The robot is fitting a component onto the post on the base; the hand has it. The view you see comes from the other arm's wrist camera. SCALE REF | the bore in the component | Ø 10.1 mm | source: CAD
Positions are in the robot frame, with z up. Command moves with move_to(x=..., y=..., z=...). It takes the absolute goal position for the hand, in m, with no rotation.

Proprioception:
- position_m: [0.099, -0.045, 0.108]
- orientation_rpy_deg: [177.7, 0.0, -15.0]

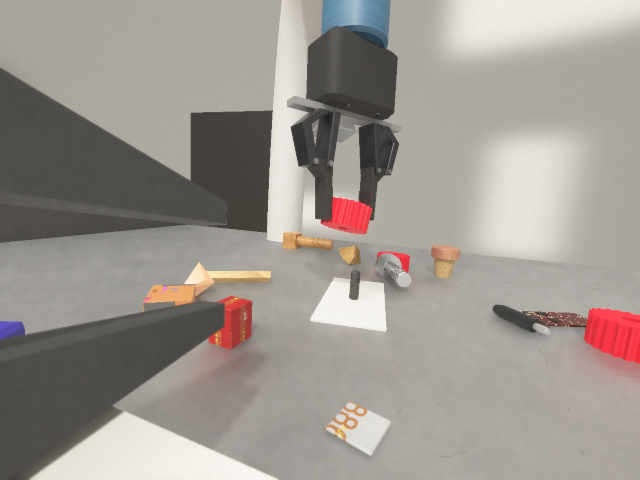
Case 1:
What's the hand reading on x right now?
0.099
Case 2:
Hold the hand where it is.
move_to(x=0.099, y=-0.045, z=0.108)
